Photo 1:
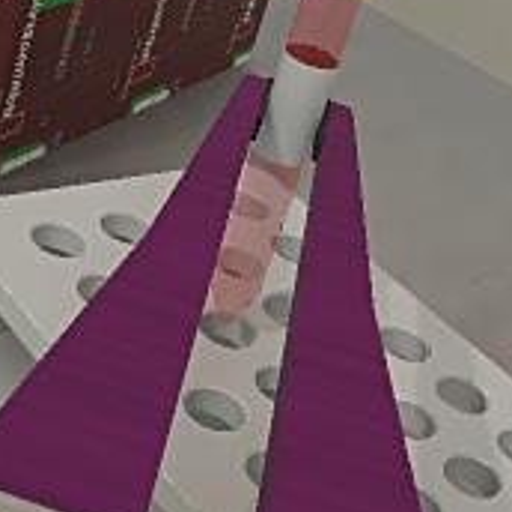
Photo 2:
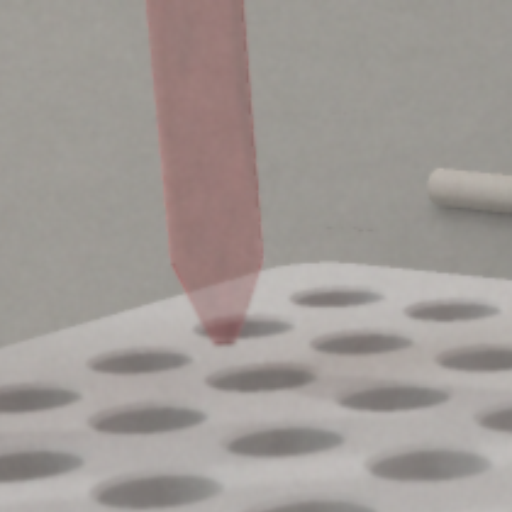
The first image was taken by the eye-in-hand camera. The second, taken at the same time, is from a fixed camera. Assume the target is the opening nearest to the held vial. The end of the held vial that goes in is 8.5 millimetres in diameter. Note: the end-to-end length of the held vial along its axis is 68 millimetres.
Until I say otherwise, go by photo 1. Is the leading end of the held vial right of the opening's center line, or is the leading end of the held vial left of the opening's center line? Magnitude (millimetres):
1 mm left

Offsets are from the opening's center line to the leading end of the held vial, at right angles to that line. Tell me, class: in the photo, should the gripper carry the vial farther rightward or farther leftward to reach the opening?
It should carry it farther rightward.

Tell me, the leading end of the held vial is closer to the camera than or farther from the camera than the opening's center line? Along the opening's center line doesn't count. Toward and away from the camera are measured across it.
Closer

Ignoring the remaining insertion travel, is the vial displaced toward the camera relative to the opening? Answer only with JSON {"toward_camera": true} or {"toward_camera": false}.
{"toward_camera": true}

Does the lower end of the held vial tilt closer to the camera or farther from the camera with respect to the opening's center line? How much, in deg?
1 deg closer

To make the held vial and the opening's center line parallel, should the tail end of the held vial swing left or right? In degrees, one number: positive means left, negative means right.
-1
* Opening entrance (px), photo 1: (227, 328)
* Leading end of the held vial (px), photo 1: (223, 322)
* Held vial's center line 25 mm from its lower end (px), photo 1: (265, 197)
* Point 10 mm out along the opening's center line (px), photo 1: (244, 282)
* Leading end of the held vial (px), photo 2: (224, 343)
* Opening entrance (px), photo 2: (264, 376)
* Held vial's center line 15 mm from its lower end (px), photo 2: (210, 178)
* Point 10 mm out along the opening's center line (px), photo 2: (253, 269)
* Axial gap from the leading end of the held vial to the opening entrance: 3 mm
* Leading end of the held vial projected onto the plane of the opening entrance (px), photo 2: (228, 376)
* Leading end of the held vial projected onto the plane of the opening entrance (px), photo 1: (218, 336)
